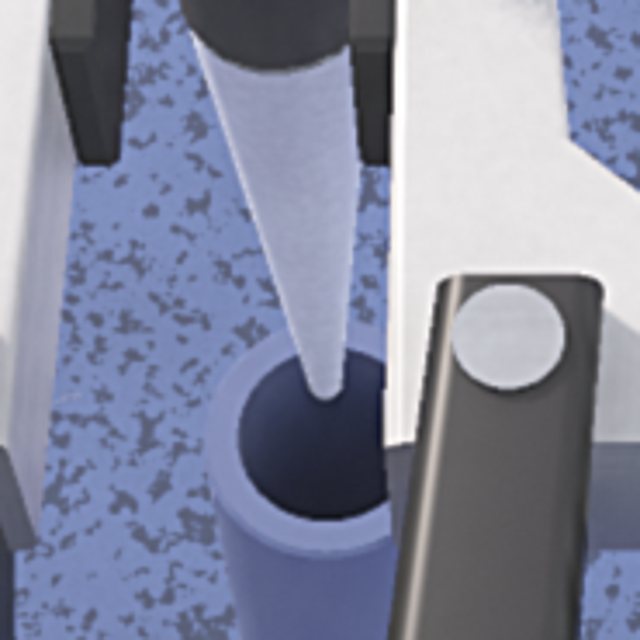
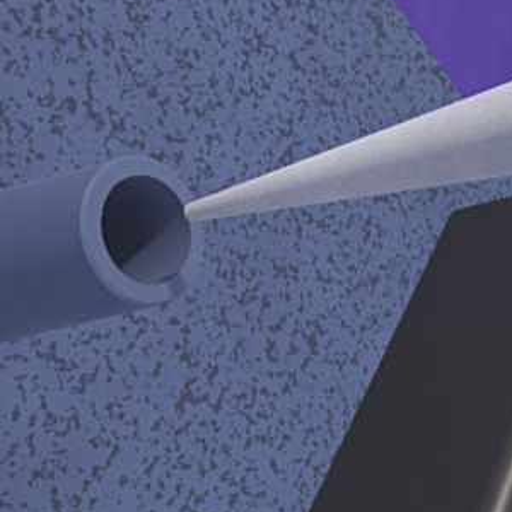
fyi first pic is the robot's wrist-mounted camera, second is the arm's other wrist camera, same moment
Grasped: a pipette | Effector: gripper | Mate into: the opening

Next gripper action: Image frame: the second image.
It's lined up and straight, so guide it straight in.
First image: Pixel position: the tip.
[325, 383]
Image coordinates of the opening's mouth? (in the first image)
[330, 433]
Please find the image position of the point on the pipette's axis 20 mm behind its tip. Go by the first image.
[309, 247]
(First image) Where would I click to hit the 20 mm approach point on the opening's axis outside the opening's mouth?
[315, 305]
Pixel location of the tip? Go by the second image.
[191, 212]
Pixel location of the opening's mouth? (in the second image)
[147, 229]
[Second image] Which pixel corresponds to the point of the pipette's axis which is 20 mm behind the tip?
[331, 176]
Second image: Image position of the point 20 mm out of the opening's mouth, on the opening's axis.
[284, 194]
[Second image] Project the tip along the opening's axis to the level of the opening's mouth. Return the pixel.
[149, 223]
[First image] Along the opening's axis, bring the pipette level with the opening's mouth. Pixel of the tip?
[330, 422]
